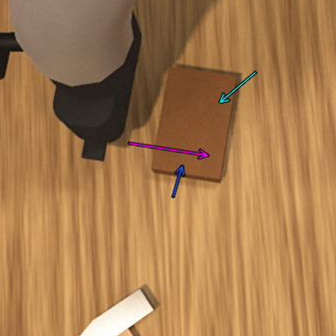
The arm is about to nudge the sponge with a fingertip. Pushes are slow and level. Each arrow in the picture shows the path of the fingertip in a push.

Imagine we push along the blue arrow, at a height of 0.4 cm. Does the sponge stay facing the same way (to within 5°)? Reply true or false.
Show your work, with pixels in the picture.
The push goes from [173, 196] to [182, 166].
In the picture, it goes mostly up.
The center of mass is at [194, 125].
The push's line passes through the center of mass.
Pushing up, through the center of mass, slides it with almost no turn.
Answer: true
